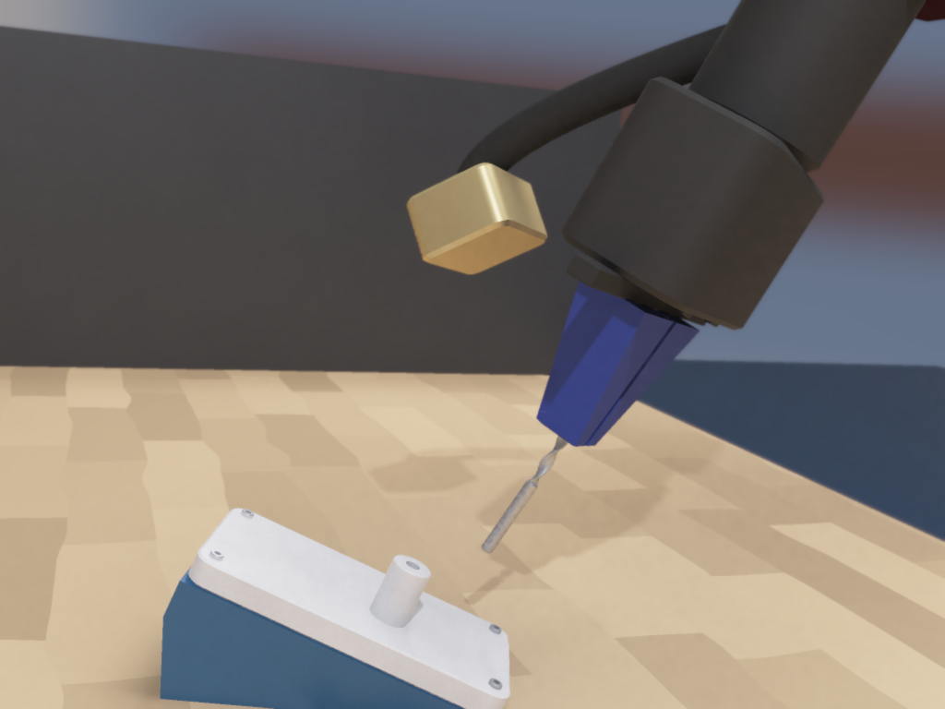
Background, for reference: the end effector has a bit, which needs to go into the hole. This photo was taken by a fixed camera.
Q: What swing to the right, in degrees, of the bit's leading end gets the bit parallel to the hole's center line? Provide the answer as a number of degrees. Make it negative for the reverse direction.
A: 7
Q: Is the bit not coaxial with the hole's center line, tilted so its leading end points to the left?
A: yes
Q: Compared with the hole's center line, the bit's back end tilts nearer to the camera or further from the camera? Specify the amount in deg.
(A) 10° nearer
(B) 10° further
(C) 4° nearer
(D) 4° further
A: C
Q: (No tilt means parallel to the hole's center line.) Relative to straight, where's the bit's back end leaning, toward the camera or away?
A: It's leaning toward the camera.
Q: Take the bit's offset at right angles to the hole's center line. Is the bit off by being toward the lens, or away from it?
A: Away from the lens, 38.4 mm.
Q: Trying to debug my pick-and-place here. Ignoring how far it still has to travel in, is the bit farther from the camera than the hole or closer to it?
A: Farther
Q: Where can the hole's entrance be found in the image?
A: [413, 565]
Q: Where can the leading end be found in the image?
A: [486, 549]
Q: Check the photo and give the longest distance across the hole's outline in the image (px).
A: 16 px
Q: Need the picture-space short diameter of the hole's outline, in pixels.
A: 5 px
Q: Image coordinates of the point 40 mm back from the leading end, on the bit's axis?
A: [551, 456]
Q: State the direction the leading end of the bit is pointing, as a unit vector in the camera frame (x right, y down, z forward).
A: [-0.54, 0.81, 0.22]
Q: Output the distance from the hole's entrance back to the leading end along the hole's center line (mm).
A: 2.9 mm
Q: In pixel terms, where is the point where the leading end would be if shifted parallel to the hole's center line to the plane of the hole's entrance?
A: [482, 557]
